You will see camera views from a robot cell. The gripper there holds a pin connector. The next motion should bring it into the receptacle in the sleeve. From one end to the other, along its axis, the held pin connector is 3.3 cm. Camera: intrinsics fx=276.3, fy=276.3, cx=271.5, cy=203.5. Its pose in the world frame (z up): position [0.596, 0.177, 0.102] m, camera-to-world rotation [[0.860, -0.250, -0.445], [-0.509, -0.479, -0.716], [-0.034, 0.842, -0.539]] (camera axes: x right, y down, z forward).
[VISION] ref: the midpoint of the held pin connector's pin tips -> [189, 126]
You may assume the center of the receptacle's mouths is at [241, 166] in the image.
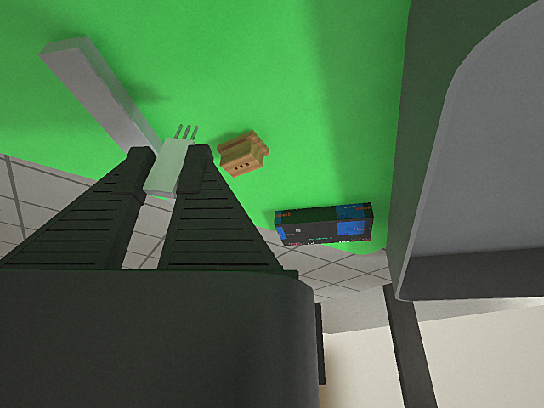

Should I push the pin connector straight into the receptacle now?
Not yet. Swing the pin connector's tail end 7° right and 8° towards the camera, pivoting on its leading end. Twist it 26° counterclockwise, as seen from its tail end. Move the pin connector 25.6 mm right and 20.4 mm away from the camera. Then guide it straight in.
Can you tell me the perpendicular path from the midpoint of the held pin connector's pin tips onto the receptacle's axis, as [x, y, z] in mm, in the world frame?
[2.3, -32.7, 0.0]
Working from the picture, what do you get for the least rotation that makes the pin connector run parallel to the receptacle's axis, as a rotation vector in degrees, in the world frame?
[0, 11, 0]
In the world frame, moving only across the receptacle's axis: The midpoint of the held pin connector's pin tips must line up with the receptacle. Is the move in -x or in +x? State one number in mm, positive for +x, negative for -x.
2.3
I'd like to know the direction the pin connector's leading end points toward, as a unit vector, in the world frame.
[0.18, 0.00, -0.98]
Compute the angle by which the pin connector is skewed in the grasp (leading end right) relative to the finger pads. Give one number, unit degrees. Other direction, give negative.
10
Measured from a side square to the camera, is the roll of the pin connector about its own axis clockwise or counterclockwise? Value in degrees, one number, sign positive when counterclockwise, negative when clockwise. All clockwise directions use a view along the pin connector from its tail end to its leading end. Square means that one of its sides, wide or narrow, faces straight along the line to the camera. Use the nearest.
35
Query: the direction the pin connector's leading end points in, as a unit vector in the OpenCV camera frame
[0.19, -0.87, 0.45]
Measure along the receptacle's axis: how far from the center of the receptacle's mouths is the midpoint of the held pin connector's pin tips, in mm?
1.7 mm
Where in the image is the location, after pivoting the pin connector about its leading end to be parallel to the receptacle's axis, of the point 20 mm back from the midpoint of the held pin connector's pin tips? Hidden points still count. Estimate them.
[178, 163]
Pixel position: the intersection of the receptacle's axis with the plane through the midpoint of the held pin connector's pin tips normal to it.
[240, 169]
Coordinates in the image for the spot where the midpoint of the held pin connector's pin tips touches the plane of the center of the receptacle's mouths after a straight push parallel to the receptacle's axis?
[190, 123]
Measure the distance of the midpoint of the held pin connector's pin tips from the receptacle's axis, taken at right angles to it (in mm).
32.7
